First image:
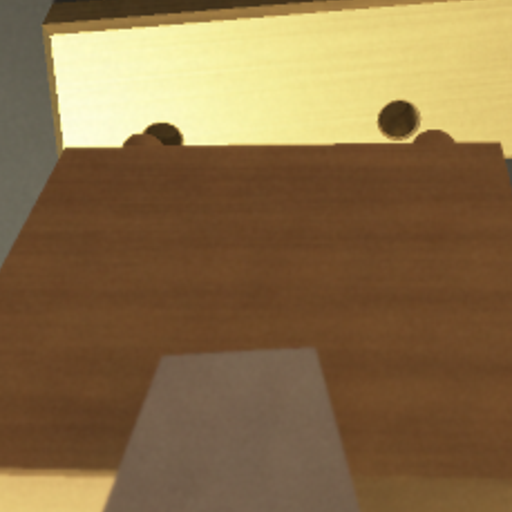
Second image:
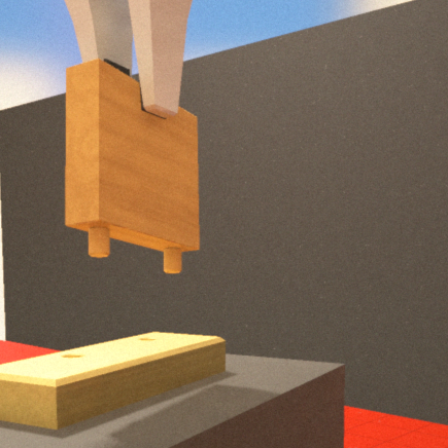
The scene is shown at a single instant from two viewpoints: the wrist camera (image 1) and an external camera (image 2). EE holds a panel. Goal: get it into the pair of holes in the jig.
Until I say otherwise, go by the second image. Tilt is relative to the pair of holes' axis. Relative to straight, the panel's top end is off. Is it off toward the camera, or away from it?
away
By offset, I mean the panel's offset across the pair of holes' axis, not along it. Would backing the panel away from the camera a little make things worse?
No
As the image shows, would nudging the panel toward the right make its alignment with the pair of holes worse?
Yes
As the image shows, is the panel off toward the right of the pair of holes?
Yes
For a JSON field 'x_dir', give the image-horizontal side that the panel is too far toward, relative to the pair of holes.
right
